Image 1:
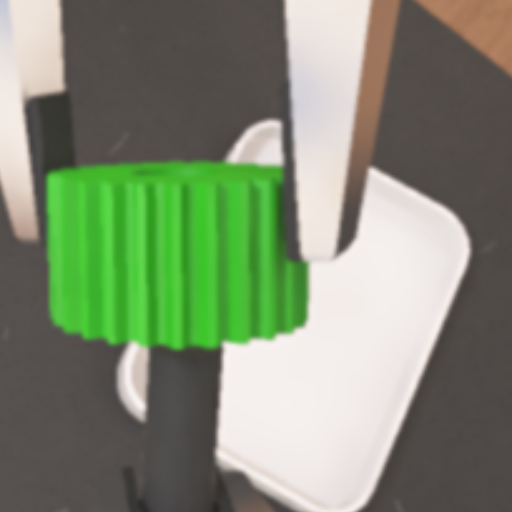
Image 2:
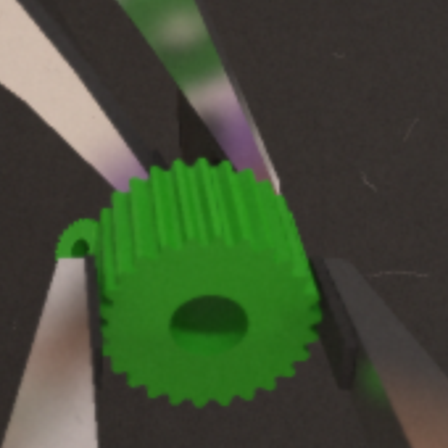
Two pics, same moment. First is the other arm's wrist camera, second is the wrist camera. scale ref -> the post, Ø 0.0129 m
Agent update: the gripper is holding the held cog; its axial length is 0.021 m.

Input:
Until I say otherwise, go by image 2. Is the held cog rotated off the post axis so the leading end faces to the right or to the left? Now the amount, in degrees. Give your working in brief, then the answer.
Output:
Leading end at (193, 241)
20 mm back along its center line: (207, 320)
If it were straight, that would be at (199, 319)
The difference has a component of 8.7 px to the right
At about 5.99 px/mm, that's 8.7 / 5.99 = 1.5 mm
Its back end leans asin(1.5 / 20) = 4° that way, so its leading end points to the left
So: 4° left
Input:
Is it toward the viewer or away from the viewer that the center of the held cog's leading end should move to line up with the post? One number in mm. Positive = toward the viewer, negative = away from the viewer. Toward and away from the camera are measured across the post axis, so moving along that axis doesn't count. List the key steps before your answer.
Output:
Image 2: leading end at (193, 241), post at (223, 288)
Image 1: leading end at (177, 314), post at (186, 344)
Let g be the gap along the axis, d the offset away from image 2's camera, and s the offset to the right in image 2
s ≈ -4.9 mm
In image 2 it looks -8.6 mm out along the axis: 0.67 g + 0.74 d + 0.01 s = -8.6
In image 1 it looks 4.2 mm out along the axis: 0.96 g + 0.28 d + 0.09 s = 4.2
Solving: g = 11.1 mm, d = -21.6 mm
So: -21.6
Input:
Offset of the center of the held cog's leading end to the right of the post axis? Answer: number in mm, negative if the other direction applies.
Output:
-4.9
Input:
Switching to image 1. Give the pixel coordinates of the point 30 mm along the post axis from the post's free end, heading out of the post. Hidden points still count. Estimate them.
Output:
(196, 171)
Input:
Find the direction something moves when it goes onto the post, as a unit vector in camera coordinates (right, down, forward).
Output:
[-0.03, 0.99, 0.16]
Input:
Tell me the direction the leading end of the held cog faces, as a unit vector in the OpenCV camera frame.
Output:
[0.03, 0.99, 0.12]
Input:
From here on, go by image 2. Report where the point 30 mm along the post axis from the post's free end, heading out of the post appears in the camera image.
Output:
(235, 406)
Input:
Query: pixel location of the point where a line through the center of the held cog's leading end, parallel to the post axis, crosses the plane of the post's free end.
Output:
(191, 204)
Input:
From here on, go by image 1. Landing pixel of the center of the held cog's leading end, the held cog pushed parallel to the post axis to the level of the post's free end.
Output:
(173, 385)
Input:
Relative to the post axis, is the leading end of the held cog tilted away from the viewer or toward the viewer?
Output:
Toward
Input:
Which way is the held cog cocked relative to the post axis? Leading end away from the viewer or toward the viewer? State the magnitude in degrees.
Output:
2° toward
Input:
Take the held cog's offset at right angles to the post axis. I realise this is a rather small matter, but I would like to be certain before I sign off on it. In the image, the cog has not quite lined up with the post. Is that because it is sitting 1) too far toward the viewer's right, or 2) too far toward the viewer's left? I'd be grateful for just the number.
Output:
2
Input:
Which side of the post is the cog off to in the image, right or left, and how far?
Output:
Left, 1.7 mm
